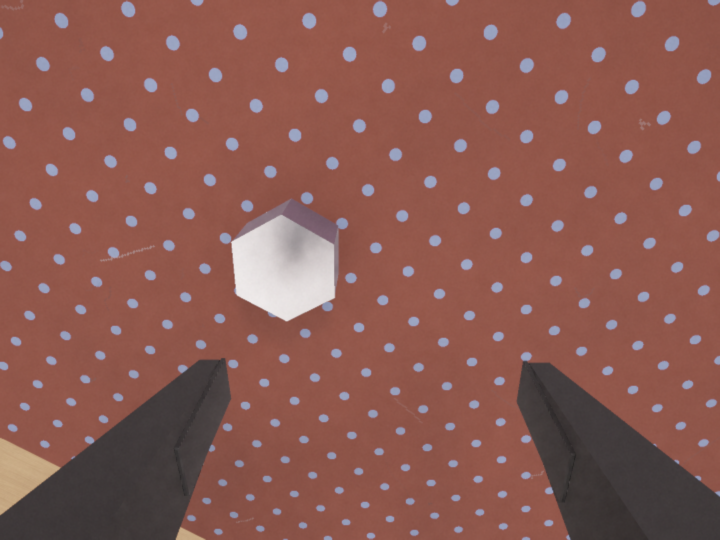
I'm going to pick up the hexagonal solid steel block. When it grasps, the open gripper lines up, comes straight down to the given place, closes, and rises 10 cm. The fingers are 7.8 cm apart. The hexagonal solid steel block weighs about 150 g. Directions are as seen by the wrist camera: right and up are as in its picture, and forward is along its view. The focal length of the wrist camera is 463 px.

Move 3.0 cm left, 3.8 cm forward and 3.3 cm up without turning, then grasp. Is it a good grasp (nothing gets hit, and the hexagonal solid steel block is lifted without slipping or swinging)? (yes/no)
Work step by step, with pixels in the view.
Open fingertips: [172, 258] and [394, 258]
Their height above the table: 1.2 cm
Way in: clear.
The fingers overlap it by 0.8 cm from their tips.
Width at the pads: 3.3 cm
Once gripped, the pads press on it head-on.
Weight: about 150 g
Center of mass: [289, 259], 0.1 cm horizontally from the middle of where it's gripped
The pads can hold that.
Answer: yes
